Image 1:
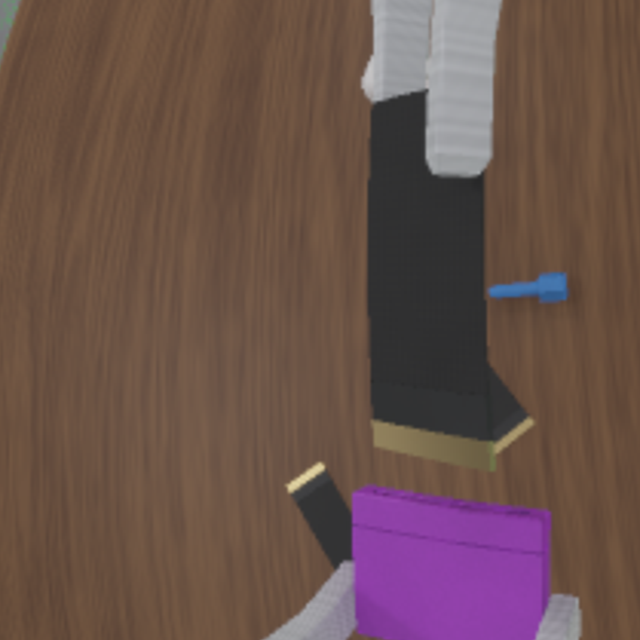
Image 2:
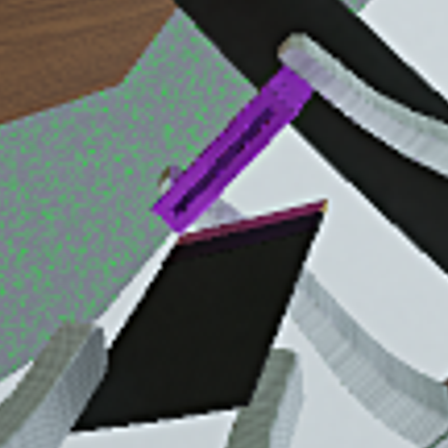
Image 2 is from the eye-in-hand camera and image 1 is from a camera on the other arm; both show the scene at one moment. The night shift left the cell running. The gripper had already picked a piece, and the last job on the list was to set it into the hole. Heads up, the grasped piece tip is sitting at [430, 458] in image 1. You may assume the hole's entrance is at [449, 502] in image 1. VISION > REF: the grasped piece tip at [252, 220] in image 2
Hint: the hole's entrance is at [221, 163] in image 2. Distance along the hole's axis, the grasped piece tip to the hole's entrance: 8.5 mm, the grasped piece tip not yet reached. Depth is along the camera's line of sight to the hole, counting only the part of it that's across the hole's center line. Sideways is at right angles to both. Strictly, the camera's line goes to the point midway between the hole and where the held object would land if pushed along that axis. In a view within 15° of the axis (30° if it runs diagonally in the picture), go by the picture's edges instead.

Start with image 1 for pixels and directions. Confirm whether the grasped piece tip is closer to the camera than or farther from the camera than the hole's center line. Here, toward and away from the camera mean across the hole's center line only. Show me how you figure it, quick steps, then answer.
Image 1: tip at [430, 458], hole at [449, 502]
Image 2: tip at [252, 220], hole at [221, 163]
Let g be the gap along the axis, d the offset away from image 1's camera, and s the offset to the right in image 1
s ≈ -2.9 mm
In image 1 it looks 6.1 mm out along the axis: 0.97 g + 0.25 d = 6.1
In image 2 it looks 9.1 mm across the axis (right is positive): -0.96 d - 0.28 s = 9.1
Solving: g = 8.5 mm, d = -8.6 mm
Answer: Closer
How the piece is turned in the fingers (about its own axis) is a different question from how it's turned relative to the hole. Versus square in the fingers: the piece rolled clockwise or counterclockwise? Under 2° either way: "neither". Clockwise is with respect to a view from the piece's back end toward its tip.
Counterclockwise
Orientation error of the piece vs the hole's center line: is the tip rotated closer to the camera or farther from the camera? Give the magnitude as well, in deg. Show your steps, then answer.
If it were straight, the piece would be seen about 79° from end-on
It's seen about 78° from end-on
Its back end leans 79 - 78 = 1° closer to the camera, so its tip points farther from the camera
Answer: 1° farther
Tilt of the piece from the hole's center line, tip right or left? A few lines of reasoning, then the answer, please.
Tip at [430, 458]
50 mm back along its center line: [424, 100]
If it were straight, that would be at [458, 105]
The difference has a component of 33.9 px left
At about 6.82 px/mm, that's 33.9 / 6.82 = 5.0 mm
Its back end leans asin(5.0 / 50) = 6° that way, so its tip points right
Answer: Right
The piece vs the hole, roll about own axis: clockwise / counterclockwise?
Clockwise
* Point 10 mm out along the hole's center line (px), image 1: [450, 438]
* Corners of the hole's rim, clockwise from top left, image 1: [371, 491], [375, 489], [531, 511], [529, 514]
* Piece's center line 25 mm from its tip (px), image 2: [209, 303]
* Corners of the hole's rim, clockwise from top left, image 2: [267, 106], [275, 113], [177, 217], [169, 210]
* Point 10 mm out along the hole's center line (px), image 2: [204, 183]
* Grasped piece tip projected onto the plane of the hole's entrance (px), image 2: [264, 202]
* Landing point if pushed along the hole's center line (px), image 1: [429, 516]
